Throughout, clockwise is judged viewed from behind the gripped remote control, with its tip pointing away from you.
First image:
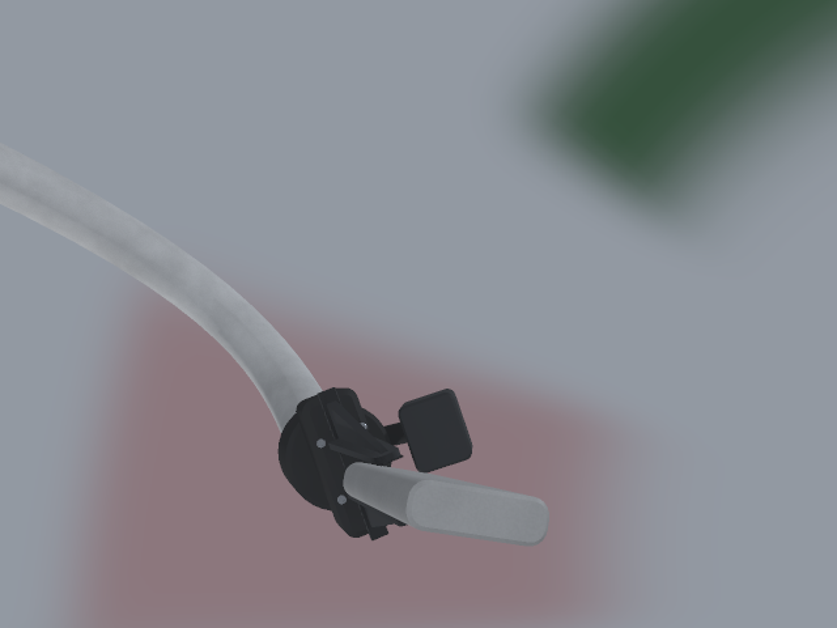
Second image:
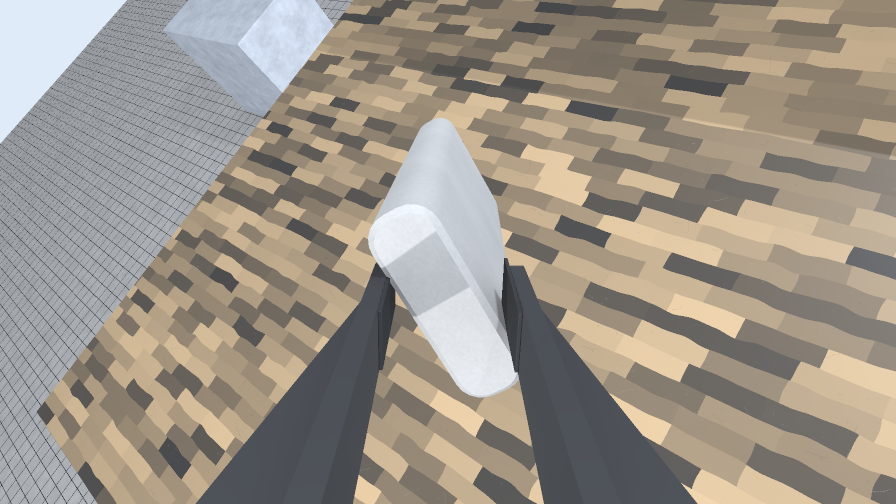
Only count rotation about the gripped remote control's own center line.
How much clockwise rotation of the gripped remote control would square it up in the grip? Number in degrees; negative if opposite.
31
